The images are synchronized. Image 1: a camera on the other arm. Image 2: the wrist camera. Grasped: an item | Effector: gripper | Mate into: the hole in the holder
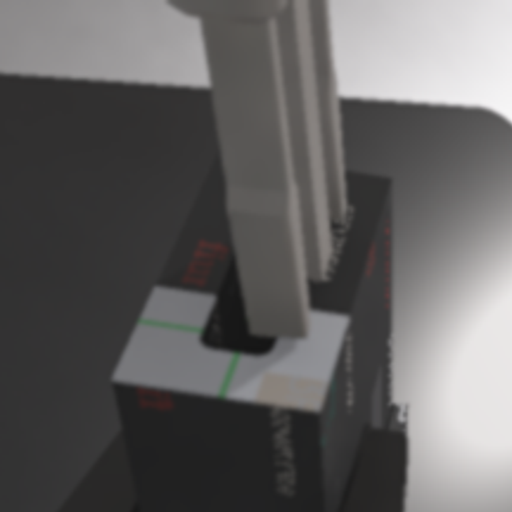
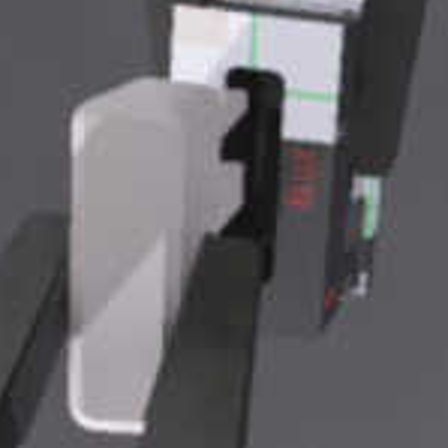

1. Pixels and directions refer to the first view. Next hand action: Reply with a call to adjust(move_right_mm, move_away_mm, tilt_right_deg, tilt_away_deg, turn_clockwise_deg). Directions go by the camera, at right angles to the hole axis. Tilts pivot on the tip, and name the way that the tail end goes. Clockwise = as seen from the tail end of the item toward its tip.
adjust(-2.9, 0.1, 3, -1, 1)

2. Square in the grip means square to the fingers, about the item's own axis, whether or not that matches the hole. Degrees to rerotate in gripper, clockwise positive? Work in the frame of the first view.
+3°

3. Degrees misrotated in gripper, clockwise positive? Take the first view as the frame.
-3°
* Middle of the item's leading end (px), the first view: (300, 267)
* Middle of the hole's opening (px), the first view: (265, 269)
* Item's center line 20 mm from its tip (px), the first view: (274, 44)
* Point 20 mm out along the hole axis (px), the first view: (245, 48)
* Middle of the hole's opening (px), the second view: (249, 177)
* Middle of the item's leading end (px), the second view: (219, 181)
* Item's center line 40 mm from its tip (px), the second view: (143, 253)
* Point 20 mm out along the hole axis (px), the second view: (209, 207)
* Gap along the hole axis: 0.3 mm
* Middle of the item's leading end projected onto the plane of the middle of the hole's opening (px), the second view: (219, 180)
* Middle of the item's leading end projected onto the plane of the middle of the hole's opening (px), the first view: (300, 270)
